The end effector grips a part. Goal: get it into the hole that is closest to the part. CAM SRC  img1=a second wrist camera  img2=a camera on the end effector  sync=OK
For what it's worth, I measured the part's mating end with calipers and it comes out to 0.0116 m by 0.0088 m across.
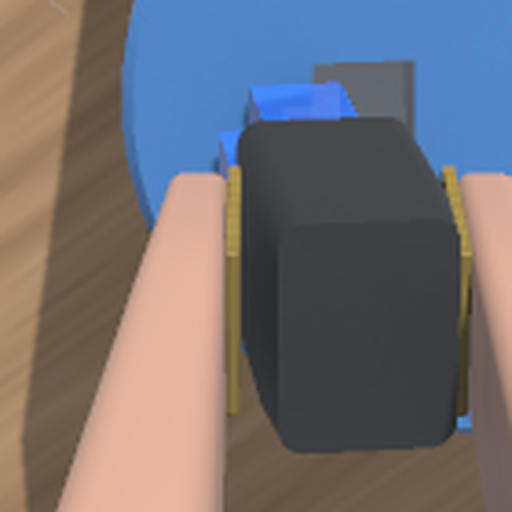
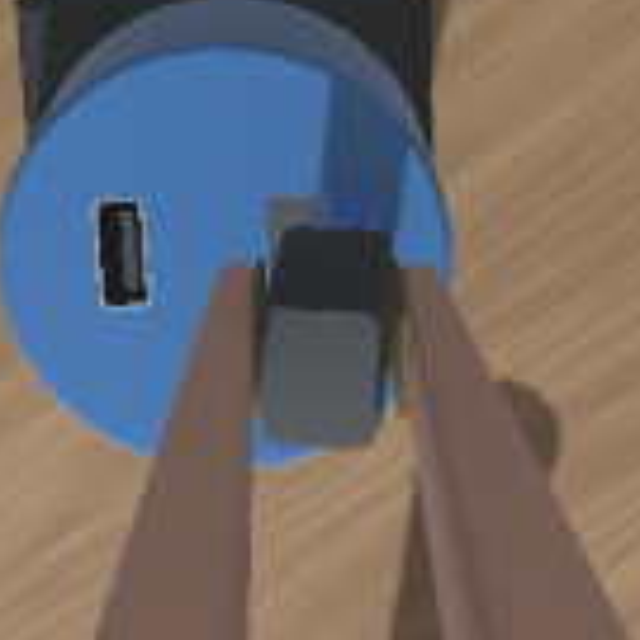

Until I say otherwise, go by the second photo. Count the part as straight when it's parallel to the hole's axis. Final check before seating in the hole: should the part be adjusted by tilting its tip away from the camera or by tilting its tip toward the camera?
It should be adjusted by tilting its tip 3° away from the camera.

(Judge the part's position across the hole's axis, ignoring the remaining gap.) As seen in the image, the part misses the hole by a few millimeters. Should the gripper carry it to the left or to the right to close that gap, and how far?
To the left, 5.2 mm

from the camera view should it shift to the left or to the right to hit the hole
to the left

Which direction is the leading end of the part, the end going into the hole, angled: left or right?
right

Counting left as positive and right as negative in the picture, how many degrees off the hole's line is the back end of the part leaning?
7°

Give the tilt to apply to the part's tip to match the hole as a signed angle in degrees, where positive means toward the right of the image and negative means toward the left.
-7°

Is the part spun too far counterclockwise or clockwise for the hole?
Clockwise

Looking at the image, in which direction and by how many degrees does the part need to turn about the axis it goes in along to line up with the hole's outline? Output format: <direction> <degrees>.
counterclockwise 2
